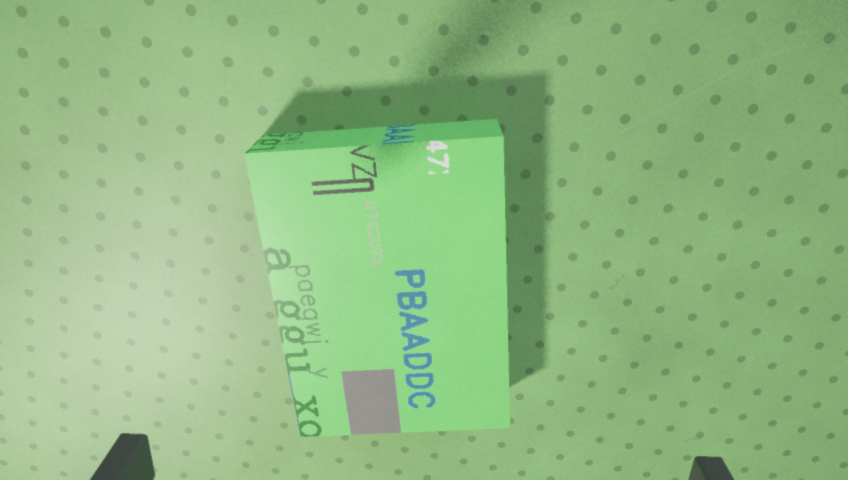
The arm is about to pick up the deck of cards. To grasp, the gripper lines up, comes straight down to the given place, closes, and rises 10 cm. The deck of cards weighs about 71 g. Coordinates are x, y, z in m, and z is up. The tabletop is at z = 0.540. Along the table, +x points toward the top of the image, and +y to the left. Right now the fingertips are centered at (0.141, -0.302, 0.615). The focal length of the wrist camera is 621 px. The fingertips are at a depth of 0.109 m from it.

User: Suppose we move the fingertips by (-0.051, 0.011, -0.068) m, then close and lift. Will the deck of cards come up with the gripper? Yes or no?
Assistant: No

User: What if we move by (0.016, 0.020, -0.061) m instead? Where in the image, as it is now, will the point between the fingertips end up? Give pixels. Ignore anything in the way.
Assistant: (347, 239)

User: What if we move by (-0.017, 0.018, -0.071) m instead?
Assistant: (365, 328)
